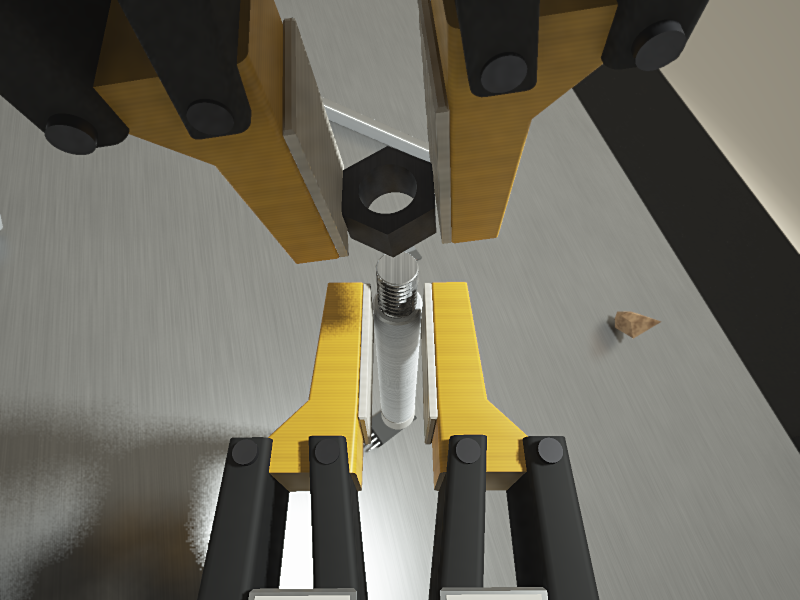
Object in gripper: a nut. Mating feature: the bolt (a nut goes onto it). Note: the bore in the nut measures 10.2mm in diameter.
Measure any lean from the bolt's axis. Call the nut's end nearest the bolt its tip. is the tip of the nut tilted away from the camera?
yes
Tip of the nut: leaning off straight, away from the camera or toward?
Away
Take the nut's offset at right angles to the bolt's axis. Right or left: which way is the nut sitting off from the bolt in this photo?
left
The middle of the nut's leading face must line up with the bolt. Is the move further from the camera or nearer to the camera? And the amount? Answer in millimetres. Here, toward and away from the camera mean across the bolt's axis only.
Further, 2 mm
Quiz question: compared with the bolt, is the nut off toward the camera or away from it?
Toward it
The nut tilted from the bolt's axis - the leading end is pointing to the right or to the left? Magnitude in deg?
Right, 6 degrees
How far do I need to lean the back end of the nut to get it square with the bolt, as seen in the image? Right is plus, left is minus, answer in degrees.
6°
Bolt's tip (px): (397, 267)
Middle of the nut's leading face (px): (393, 215)
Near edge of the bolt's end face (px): (397, 284)
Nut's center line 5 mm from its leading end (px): (390, 199)
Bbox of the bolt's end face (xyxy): [376, 250, 418, 284]
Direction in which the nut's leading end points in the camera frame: [0.10, 0.38, 0.92]
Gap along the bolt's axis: 19 mm
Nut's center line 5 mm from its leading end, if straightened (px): (393, 196)
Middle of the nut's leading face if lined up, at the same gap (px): (397, 207)
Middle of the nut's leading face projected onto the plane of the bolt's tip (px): (394, 274)
